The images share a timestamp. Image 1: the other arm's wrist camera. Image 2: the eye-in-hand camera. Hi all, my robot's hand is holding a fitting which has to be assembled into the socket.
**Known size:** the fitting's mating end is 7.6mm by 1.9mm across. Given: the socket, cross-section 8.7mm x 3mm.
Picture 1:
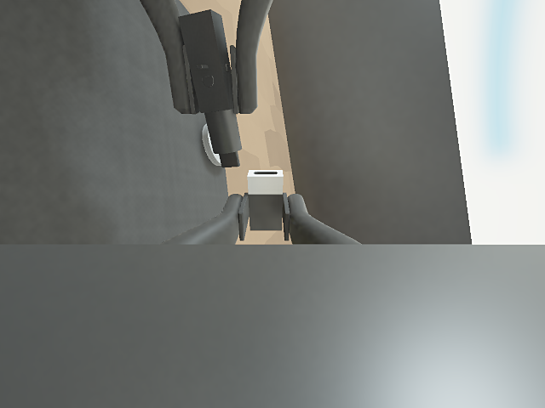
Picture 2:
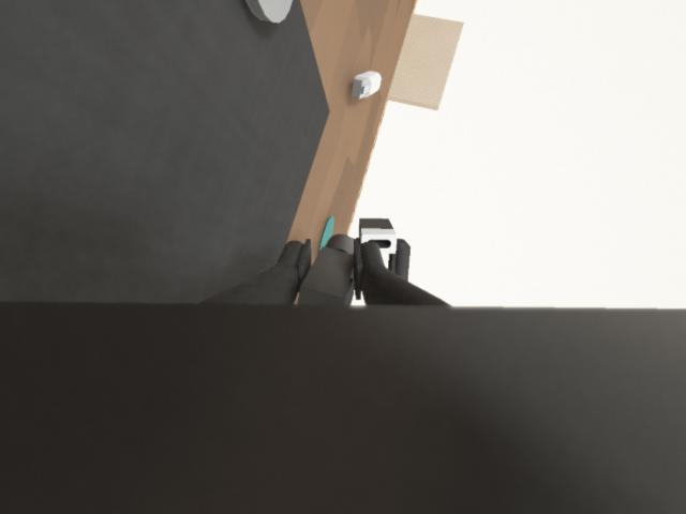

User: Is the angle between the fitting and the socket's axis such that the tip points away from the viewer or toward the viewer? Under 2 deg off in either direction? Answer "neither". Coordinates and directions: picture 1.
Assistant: neither
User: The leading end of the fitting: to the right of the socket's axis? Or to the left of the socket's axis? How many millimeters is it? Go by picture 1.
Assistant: 13.2 mm left
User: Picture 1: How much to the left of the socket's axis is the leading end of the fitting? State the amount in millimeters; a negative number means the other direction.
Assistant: 13.2
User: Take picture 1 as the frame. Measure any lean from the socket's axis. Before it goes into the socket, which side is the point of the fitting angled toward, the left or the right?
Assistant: It's angled toward the right.
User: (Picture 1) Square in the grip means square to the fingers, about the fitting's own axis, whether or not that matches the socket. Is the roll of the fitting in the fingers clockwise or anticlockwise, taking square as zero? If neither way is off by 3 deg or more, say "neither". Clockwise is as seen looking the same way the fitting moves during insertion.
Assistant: Clockwise
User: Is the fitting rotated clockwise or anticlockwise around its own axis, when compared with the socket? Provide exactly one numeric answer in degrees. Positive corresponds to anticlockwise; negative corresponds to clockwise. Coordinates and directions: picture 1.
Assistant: -12
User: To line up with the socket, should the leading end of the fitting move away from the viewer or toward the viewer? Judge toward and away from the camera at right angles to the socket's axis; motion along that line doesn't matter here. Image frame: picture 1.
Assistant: Toward
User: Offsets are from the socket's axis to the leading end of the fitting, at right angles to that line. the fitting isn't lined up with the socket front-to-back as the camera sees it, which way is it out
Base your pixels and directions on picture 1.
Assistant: back, away from the camera
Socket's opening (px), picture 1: [265, 172]
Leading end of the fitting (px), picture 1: [230, 166]
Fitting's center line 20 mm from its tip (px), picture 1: [219, 112]
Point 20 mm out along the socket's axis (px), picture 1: [264, 118]
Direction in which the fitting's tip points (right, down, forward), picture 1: [0.13, 0.90, 0.42]
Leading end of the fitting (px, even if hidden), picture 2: [344, 241]
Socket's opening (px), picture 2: [379, 243]
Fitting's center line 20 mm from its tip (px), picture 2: [336, 261]
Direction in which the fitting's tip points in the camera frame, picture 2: [0.12, -0.37, 0.92]
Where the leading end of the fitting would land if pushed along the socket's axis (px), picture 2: [344, 239]
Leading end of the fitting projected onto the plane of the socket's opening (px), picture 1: [231, 171]
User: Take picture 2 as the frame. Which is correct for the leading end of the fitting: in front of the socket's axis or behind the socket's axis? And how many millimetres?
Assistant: 4.2 mm in front
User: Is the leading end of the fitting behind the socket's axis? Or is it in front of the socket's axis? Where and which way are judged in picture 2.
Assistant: In front
